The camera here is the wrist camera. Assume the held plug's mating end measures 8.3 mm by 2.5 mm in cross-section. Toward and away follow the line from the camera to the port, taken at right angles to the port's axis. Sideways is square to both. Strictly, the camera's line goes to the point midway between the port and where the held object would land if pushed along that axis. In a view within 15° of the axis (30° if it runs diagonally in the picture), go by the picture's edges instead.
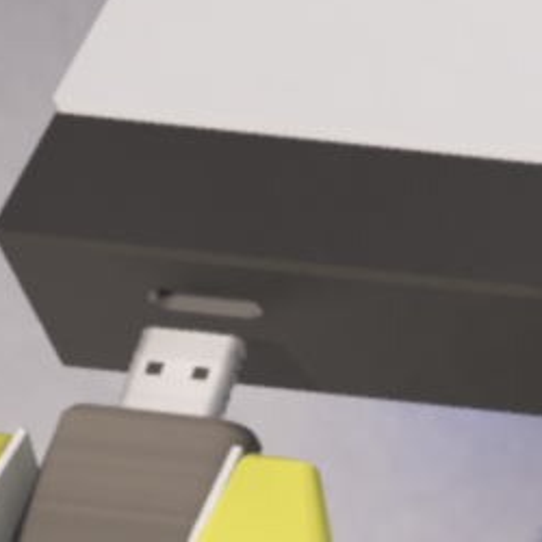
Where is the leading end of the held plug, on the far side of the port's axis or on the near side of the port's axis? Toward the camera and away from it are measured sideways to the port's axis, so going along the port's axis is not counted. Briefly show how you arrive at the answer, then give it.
Tip at [197, 335], port at [204, 303]
Gap along the axis ≈ 2.0 mm
Pushed straight in, it lands at [206, 313]
Its miss has a component of 9.1 px to the far side
Scale that way ≈ 6.07 px/mm
Offset = 9.1 / 6.07 = 1.5 mm
Answer: Far side

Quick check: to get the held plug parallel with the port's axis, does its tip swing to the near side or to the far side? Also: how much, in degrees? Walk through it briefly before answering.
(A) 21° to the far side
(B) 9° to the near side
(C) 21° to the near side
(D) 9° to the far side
Tip at [197, 335]
10 mm back along its center line: [151, 463]
If it were straight, that would be at [147, 455]
The difference has a component of 9.1 px to the far side
At about 5.57 px/mm, that's 9.1 / 5.57 = 1.6 mm
Its rear end leans asin(1.6 / 10) = 9° that way, so its tip points to the near side
Answer: D

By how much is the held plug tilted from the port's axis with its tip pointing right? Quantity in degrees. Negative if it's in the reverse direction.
-3

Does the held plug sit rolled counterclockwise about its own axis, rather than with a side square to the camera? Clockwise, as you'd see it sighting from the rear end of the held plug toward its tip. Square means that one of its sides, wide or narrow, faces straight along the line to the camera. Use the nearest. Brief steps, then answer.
Across its tip, its midline runs from [146, 329] to [247, 340]
Square to the camera, that would run from [144, 322] to [248, 347]
So it's rolled about 23° counterclockwise
Answer: Yes
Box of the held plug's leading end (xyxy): [145, 325, 248, 344]
